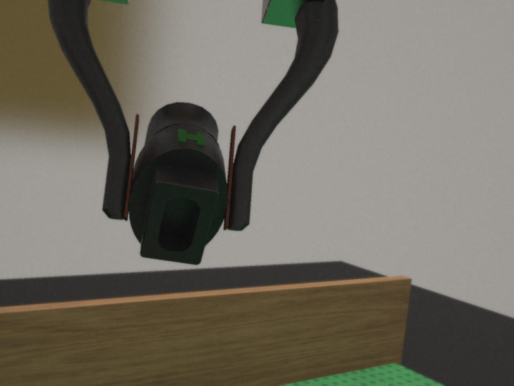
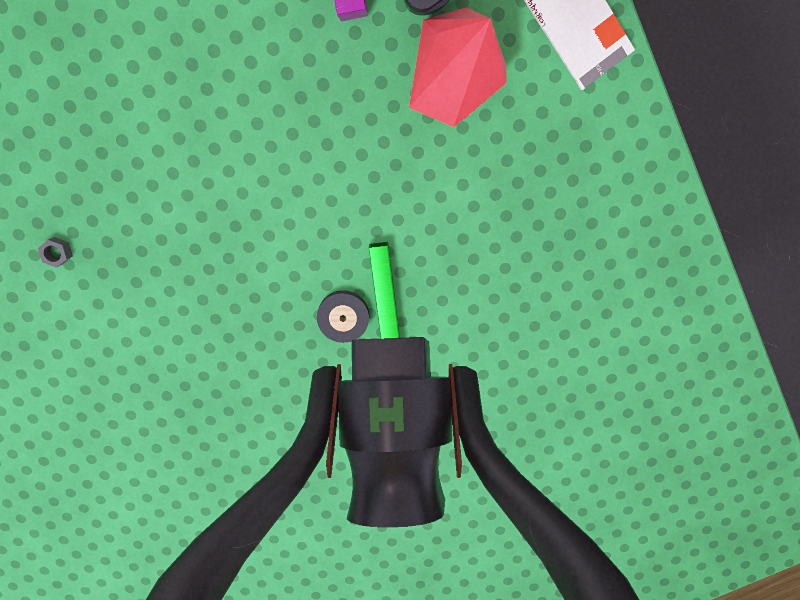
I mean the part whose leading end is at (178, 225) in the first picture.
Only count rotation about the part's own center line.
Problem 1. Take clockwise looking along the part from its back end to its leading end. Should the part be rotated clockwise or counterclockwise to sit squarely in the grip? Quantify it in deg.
clockwise, 5°
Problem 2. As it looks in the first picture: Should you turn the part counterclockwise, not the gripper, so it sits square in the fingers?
yes
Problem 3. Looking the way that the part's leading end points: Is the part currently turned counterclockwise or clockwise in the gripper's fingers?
counterclockwise
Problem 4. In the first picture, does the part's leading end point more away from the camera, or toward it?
toward
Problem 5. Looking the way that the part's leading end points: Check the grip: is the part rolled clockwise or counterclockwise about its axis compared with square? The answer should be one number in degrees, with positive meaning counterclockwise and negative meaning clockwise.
5
